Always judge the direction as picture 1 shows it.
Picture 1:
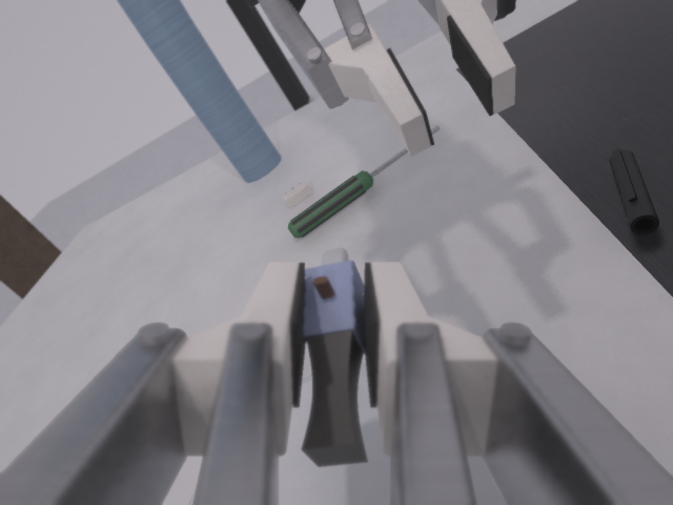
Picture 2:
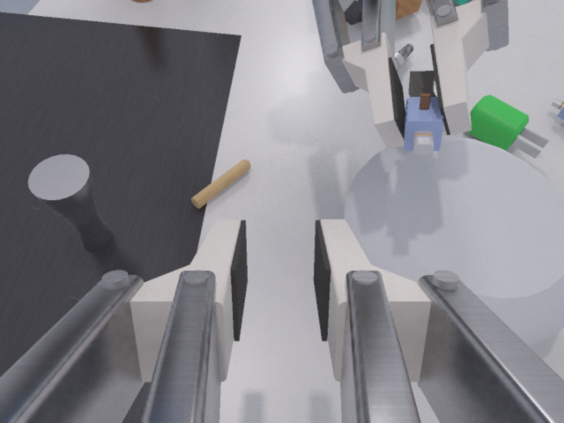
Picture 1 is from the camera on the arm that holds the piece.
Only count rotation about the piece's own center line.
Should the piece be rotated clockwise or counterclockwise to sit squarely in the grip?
clockwise
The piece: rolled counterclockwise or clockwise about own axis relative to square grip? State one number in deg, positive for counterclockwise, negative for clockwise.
+17
